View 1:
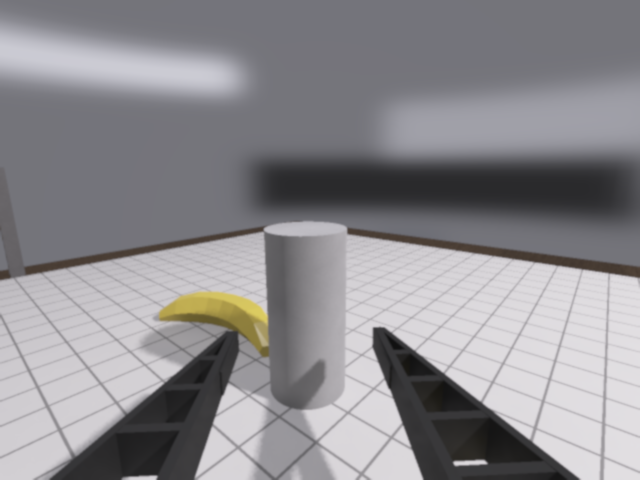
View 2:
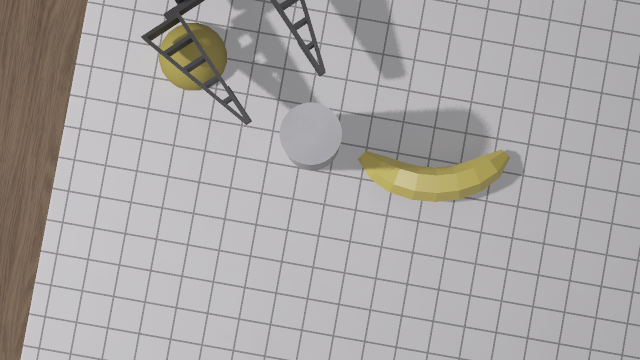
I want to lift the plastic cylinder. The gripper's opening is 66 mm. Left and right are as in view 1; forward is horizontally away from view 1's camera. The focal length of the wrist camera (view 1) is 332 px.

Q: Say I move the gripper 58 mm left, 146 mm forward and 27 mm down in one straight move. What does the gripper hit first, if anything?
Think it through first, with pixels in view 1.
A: Path of the gripper's tip: [306, 339] to [251, 288]
Height above the table: 53 mm to 25 mm
After 33 mm, a finger hits the plastic cylinder at [344, 312].
Answer: The plastic cylinder
